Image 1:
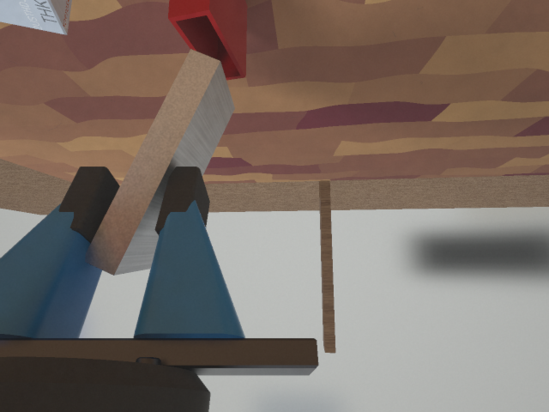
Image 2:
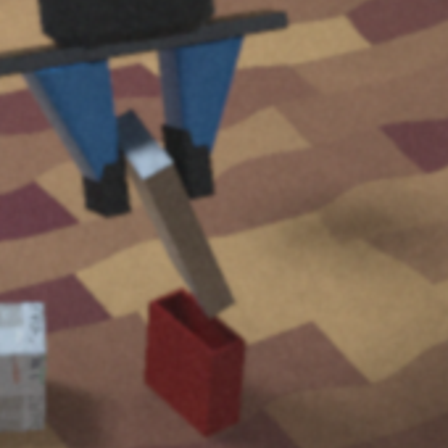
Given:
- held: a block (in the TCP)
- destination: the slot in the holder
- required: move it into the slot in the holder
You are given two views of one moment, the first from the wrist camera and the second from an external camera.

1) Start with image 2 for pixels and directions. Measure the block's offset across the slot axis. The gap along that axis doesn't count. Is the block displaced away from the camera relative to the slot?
Yes
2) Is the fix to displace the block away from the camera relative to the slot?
No
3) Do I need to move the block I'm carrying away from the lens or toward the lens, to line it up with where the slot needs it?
I need to move it toward the lens.
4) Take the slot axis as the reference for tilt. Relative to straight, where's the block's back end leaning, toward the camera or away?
It's leaning toward the camera.
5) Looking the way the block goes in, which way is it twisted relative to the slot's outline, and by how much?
Clockwise, 13°
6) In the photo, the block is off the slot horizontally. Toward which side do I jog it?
The left side
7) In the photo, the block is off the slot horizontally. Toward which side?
The right side
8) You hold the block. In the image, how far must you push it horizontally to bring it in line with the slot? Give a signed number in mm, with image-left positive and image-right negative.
+1.2 mm
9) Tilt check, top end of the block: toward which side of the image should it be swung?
Right
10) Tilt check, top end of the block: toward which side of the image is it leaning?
Left
